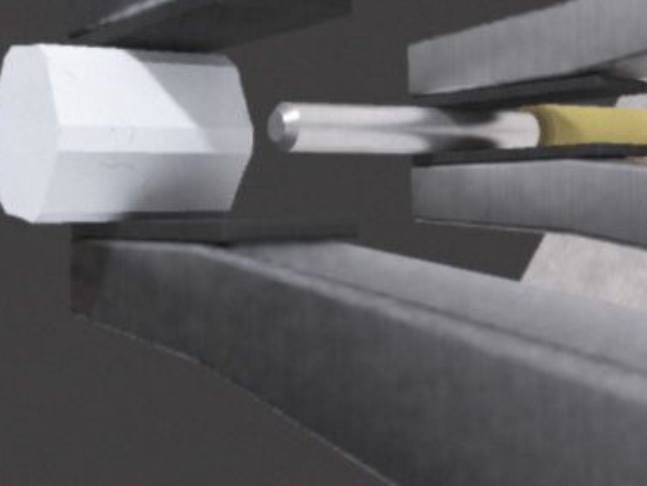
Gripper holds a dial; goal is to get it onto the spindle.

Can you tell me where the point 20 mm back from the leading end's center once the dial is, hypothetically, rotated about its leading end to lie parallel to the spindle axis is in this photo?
(36, 132)
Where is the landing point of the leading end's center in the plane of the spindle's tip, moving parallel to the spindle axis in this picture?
(407, 140)
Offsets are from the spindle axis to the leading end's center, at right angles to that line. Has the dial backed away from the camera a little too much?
No
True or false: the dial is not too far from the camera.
True
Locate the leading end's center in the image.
(205, 136)
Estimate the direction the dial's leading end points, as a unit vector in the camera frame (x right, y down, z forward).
[0.91, 0.00, 0.41]
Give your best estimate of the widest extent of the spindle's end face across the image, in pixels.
29 px
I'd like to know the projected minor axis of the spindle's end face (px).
17 px
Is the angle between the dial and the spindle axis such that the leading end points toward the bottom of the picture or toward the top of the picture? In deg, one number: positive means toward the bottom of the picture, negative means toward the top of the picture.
0
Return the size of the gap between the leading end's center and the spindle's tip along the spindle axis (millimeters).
28.3 mm
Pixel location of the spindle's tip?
(276, 126)
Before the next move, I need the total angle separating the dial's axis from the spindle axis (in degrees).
0°
